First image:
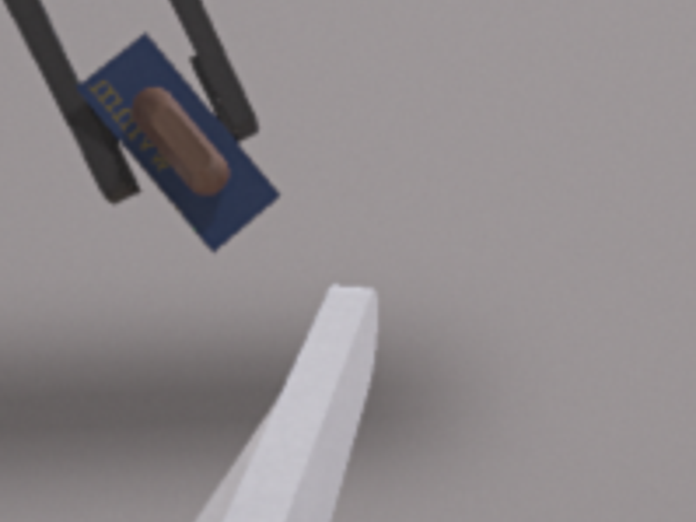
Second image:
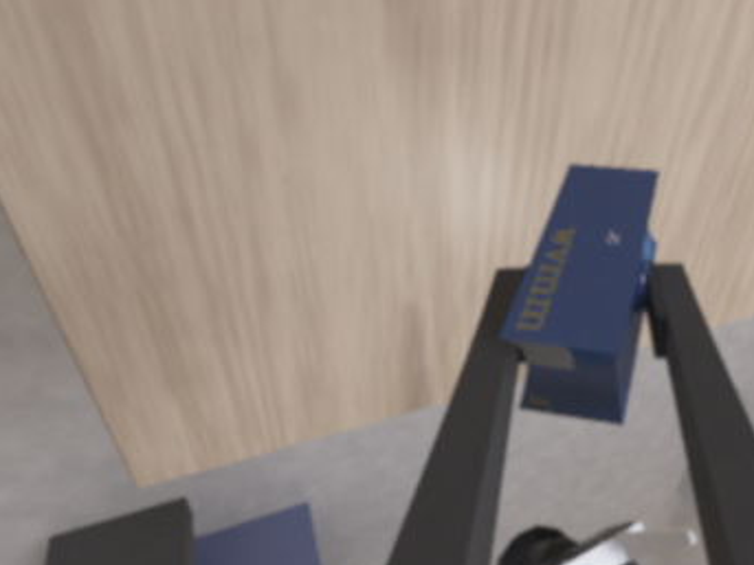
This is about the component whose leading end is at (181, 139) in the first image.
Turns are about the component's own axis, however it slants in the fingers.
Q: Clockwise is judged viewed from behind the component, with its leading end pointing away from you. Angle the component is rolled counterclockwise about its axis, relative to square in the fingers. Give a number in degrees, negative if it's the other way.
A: -13

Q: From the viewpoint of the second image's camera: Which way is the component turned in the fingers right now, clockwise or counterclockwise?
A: clockwise

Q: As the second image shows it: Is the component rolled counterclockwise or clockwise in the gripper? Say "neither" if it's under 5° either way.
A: clockwise

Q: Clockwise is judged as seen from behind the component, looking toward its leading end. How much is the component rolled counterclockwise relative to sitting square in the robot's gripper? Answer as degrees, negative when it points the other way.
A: -13
